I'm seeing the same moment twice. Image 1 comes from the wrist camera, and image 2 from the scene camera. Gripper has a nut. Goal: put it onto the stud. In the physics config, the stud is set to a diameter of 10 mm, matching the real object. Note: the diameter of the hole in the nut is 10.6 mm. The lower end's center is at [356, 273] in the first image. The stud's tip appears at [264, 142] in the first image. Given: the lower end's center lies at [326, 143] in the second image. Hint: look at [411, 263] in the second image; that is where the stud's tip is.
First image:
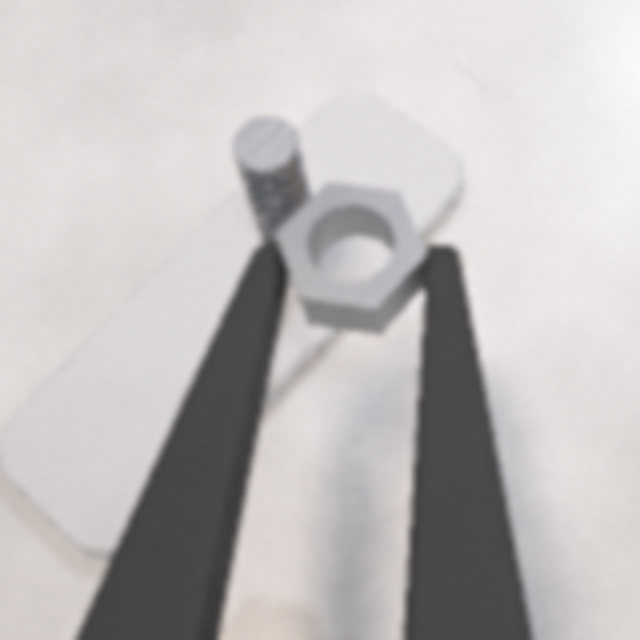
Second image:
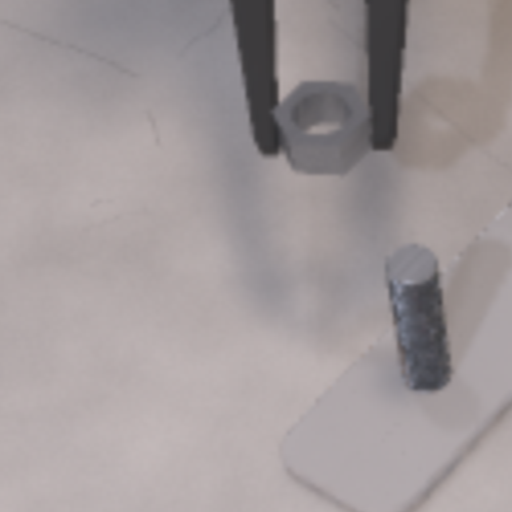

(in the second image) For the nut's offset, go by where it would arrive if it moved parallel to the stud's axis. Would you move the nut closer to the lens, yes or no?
Yes

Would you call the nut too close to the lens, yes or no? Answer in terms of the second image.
No

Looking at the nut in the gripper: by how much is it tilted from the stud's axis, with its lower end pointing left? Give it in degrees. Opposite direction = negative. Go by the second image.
0

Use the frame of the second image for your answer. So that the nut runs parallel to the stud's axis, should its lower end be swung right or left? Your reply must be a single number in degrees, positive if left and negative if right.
0

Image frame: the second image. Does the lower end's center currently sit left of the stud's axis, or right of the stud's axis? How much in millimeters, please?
left, 12 mm

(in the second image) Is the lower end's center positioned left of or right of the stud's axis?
left

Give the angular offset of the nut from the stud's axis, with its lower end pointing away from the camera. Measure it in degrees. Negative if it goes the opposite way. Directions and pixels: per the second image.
0
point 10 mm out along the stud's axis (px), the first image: [253, 103]
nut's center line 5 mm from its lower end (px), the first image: [353, 256]
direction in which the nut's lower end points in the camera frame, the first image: [0.03, 0.52, 0.85]
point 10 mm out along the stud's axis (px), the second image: [406, 228]
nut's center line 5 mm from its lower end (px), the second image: [323, 125]
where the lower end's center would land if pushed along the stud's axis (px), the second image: [330, 169]
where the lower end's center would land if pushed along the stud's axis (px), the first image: [361, 297]

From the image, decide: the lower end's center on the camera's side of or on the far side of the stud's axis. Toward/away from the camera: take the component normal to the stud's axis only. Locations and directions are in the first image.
camera's side

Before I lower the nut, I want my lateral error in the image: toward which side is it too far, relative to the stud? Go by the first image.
The right.

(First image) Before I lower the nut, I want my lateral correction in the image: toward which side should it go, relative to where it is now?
The left.
